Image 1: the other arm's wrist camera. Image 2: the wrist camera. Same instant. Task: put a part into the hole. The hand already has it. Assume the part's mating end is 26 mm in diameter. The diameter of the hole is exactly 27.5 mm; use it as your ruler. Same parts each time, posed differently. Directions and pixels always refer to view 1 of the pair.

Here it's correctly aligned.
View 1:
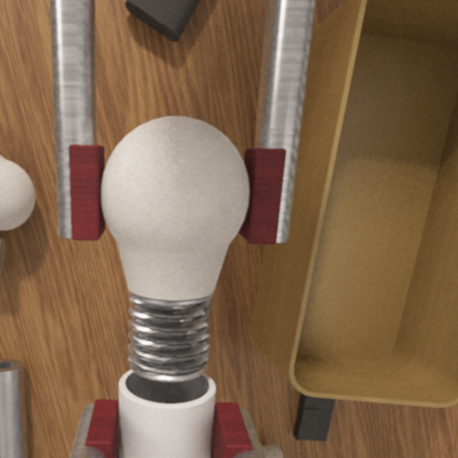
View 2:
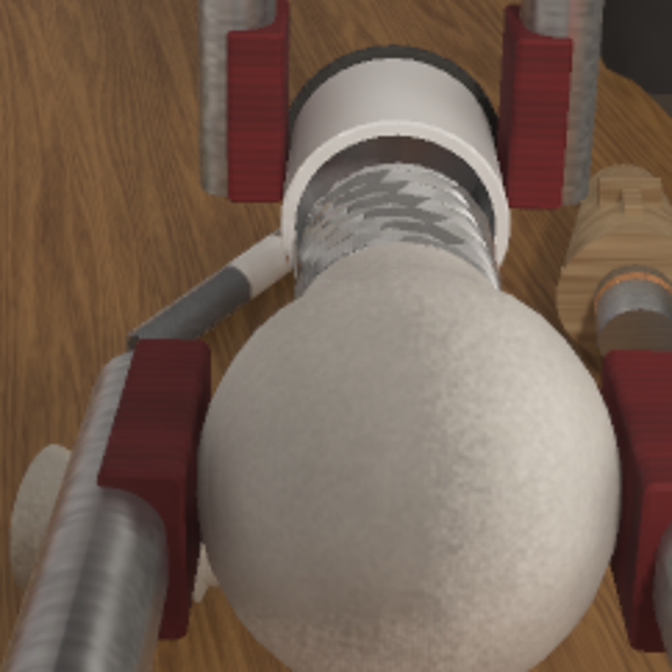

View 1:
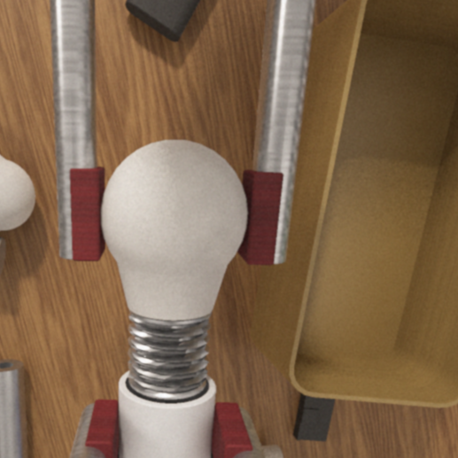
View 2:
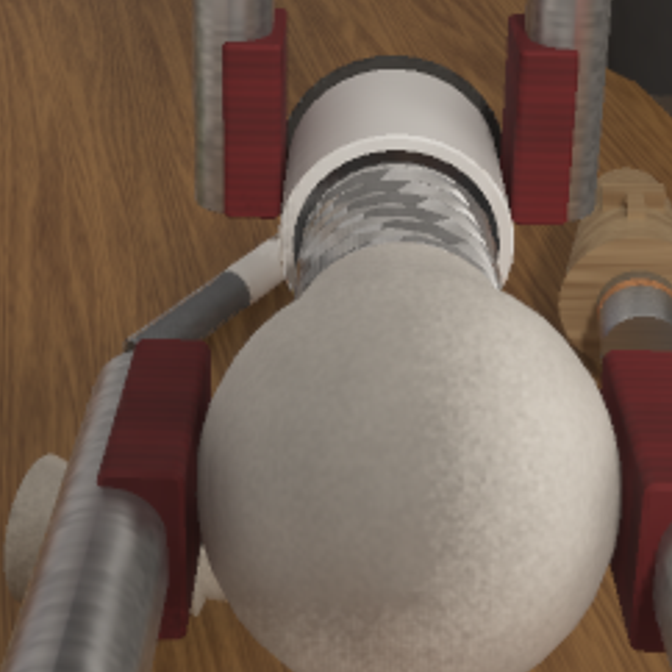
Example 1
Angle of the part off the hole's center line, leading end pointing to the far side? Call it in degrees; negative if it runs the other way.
0

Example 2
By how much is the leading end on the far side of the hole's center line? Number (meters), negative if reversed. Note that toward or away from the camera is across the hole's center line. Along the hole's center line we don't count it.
0.000
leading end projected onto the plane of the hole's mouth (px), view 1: [167, 382]

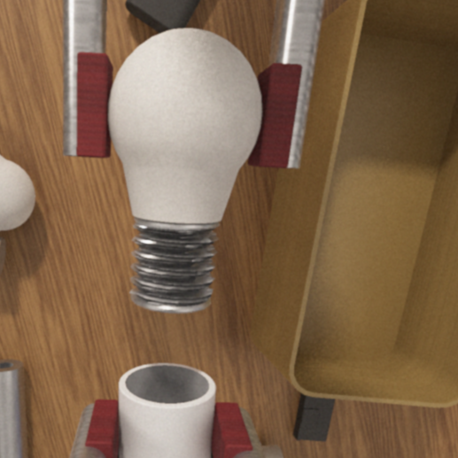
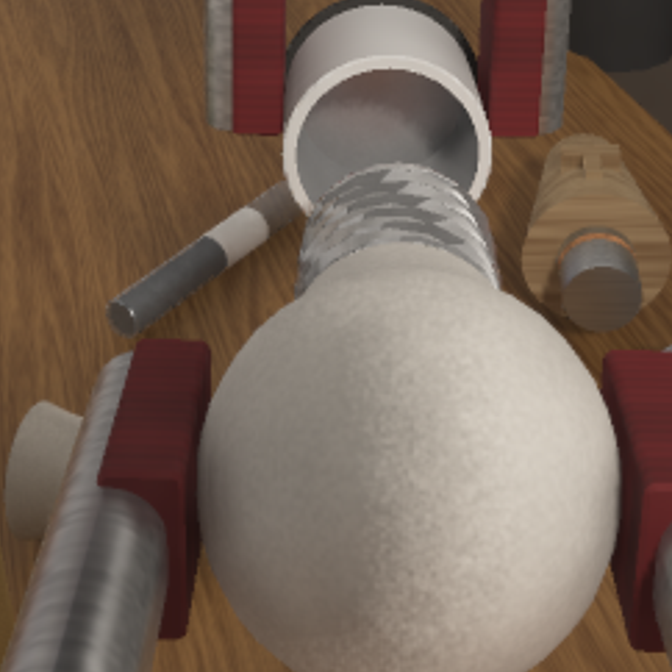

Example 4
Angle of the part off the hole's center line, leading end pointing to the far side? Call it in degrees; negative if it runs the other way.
0

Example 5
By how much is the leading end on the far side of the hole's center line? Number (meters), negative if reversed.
0.002
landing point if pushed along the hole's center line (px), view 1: [167, 379]
